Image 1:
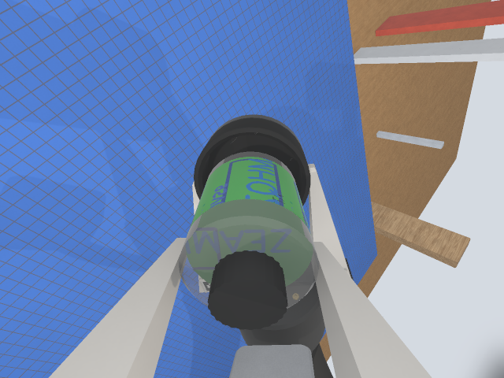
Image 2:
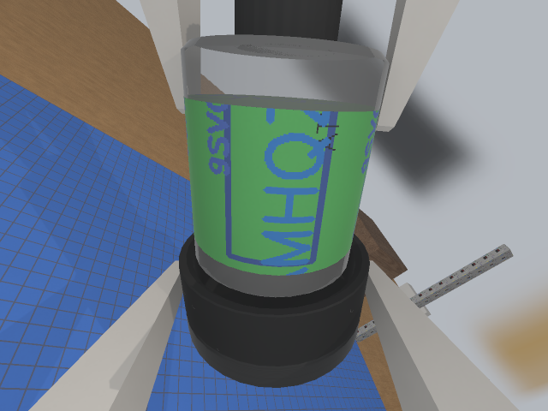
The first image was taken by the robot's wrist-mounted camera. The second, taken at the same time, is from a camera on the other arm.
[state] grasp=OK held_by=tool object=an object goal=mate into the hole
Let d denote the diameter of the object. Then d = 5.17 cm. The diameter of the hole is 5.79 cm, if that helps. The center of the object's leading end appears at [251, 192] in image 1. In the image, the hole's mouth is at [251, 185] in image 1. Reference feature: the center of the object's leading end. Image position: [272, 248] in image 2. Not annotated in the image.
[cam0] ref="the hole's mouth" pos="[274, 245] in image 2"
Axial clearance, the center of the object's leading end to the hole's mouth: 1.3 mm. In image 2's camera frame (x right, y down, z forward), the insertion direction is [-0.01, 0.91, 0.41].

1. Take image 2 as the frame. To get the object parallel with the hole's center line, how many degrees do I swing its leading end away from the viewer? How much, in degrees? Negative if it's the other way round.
-1
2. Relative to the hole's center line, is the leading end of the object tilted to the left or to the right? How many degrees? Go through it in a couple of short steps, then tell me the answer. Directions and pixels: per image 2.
Leading end at [272, 248]
50 mm back along its center line: [282, 94]
If it were straight, that would be at [273, 94]
The difference has a component of 8.3 px to the right
At about 3.63 px/mm, that's 8.3 / 3.63 = 2.3 mm
Its tail end leans asin(2.3 / 50) = 3° that way, so its leading end points to the left
So: 3° left
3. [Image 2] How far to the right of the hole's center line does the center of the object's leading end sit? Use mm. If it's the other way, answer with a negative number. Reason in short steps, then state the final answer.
Leading end at [272, 248], hole at [274, 245]
Gap along the axis ≈ 1.3 mm
Pushed straight in, it lands at [272, 251]
Its miss has a component of 2.3 px to the left
Scale that way ≈ 2.78 px/mm
Offset = 2.3 / 2.78 = 0.8 mm
So: -0.8
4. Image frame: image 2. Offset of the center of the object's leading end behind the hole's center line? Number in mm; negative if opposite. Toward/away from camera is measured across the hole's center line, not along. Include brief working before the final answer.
Image 2: leading end at [272, 248], hole at [274, 245]
Image 1: leading end at [251, 192], hole at [251, 185]
Let g be the gap along the axis, d the offset away from image 2's camera, and s the offset to the right in image 2
s ≈ -0.8 mm
In image 2 it looks -1.1 mm out along the axis: 0.85 g + 0.53 d = -1.1
In image 1 it looks 4.2 mm out along the axis: 0.48 g - 0.84 d - 0.24 s = 4.2
Solving: g = 1.2 mm, d = -4.1 mm
So: -4.1
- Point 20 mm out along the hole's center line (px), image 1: [249, 204]
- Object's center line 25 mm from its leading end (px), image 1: [250, 218]
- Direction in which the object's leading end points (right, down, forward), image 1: [0.01, -0.50, 0.87]
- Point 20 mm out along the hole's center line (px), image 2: [275, 194]
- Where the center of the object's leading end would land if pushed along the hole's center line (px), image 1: [251, 191]
